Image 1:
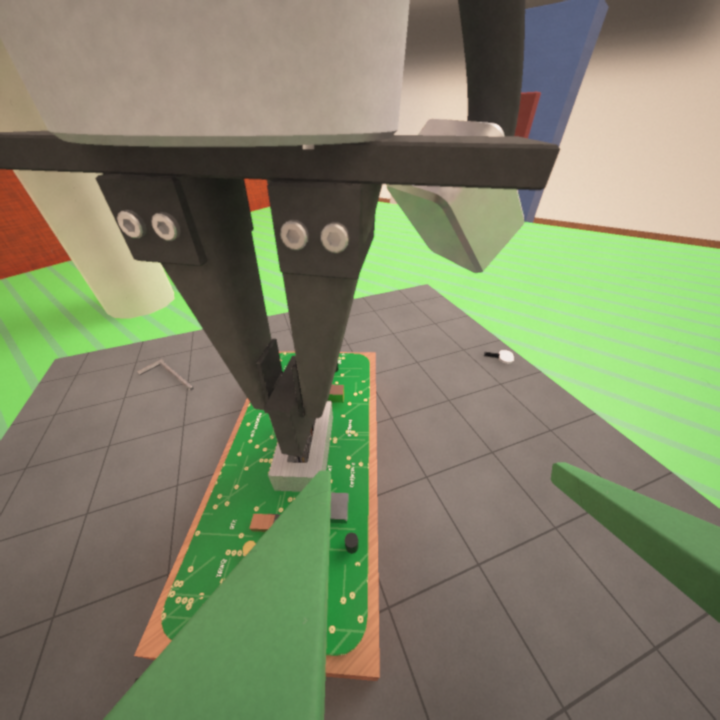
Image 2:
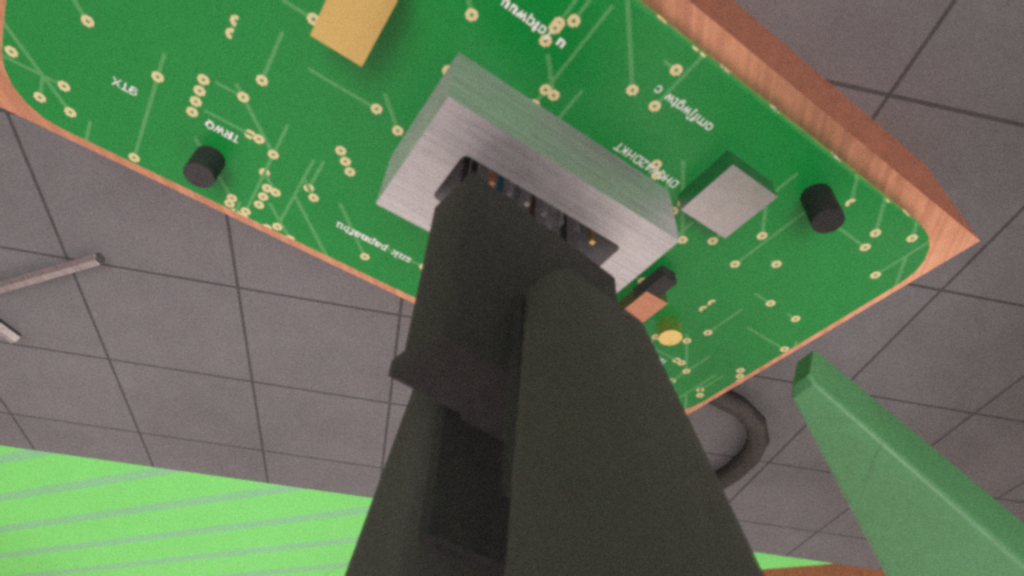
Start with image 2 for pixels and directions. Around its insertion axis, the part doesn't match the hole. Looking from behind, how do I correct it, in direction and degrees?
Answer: Counter-clockwise by 7°
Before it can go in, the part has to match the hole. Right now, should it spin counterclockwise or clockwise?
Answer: counterclockwise
